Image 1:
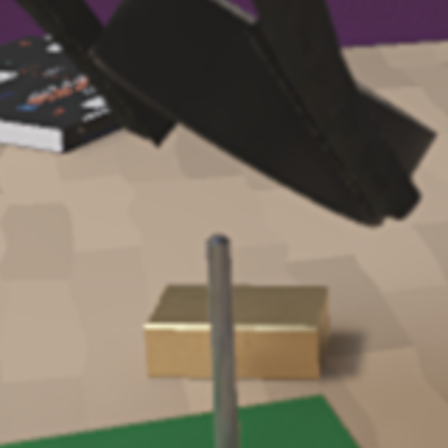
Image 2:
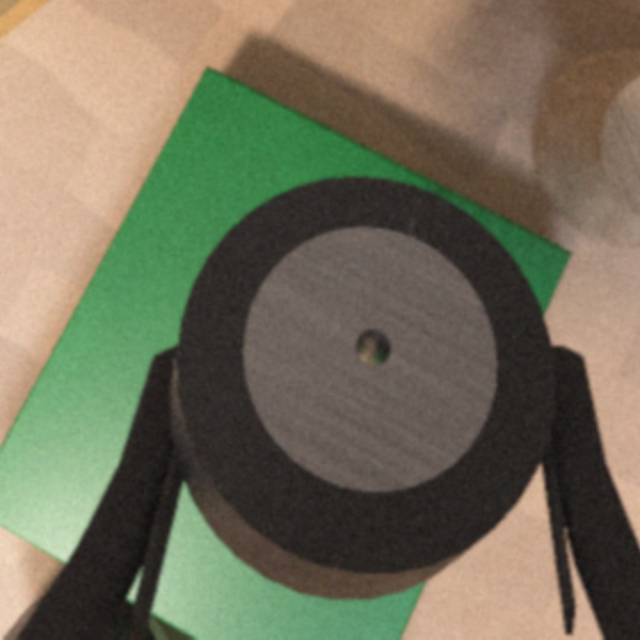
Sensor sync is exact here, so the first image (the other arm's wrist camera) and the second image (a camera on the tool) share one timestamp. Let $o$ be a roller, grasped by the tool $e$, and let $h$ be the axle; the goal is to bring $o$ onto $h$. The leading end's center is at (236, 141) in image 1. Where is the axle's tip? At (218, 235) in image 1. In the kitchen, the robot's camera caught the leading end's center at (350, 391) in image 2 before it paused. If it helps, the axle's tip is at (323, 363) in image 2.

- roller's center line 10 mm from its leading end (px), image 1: (272, 81)
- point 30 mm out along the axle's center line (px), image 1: (209, 35)
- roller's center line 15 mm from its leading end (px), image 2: (372, 349)
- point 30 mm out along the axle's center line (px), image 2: (300, 421)
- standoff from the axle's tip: 15.4 mm
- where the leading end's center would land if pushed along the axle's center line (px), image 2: (356, 364)
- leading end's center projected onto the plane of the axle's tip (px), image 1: (240, 243)

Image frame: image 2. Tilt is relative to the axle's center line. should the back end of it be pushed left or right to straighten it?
left

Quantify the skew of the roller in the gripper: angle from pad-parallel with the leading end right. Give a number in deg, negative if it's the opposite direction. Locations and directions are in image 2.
-13

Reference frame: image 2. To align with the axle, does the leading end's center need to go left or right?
left

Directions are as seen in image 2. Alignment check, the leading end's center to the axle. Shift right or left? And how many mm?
left, 5.1 mm

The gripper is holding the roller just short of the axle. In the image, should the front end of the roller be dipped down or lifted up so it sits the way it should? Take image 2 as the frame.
up
